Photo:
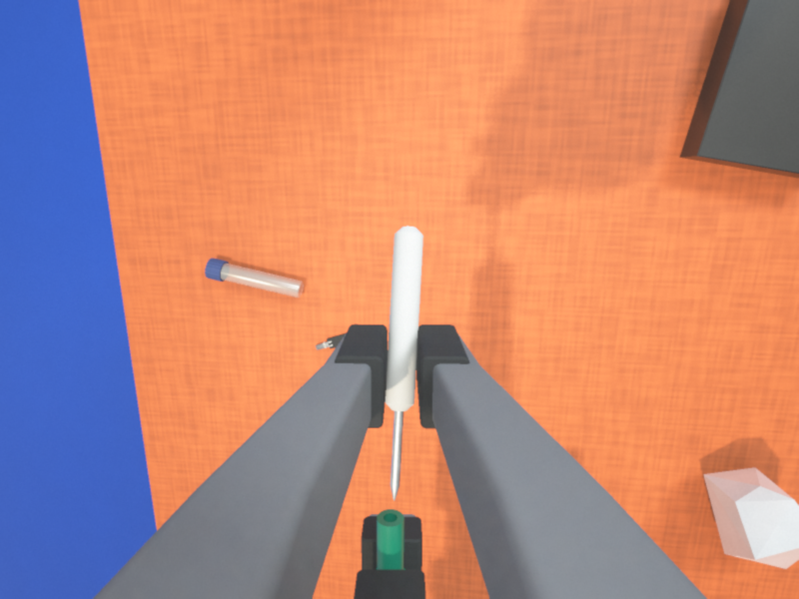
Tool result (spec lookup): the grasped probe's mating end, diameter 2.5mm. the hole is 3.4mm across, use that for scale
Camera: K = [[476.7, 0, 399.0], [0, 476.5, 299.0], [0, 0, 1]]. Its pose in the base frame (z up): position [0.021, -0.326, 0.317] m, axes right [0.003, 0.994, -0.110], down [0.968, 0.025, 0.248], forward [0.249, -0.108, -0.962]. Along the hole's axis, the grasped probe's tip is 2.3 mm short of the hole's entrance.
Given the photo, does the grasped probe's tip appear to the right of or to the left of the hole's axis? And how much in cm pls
0.1 cm right
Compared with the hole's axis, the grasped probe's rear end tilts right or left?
Right
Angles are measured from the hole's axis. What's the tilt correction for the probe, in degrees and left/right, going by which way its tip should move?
3° right
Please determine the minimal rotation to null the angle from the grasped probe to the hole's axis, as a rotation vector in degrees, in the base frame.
[0, 17, 1]
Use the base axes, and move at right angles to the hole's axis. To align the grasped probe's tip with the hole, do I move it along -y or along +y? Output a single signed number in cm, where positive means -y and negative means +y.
0.1
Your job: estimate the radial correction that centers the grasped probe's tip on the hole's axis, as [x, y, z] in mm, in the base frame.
[-0.2, -0.5, 3.7]
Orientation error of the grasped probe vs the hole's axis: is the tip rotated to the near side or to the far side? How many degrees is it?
16° to the near side
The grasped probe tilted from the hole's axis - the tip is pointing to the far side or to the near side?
Near side
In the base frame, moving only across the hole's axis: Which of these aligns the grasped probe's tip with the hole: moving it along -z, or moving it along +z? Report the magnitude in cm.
0.4 cm +z
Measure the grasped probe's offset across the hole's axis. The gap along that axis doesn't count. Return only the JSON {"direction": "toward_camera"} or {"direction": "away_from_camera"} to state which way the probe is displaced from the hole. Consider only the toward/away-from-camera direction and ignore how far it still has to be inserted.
{"direction": "away_from_camera"}
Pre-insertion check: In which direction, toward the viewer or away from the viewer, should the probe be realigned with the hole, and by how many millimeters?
Toward the viewer, 4 mm
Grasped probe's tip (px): (394, 500)
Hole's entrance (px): (390, 517)
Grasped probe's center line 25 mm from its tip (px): (399, 400)
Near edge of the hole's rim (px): (390, 522)
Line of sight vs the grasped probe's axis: 72°
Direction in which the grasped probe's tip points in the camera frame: [-0.06, 1.00, -0.08]
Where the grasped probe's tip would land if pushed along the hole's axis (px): (394, 508)
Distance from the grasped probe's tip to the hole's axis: 0.4 cm
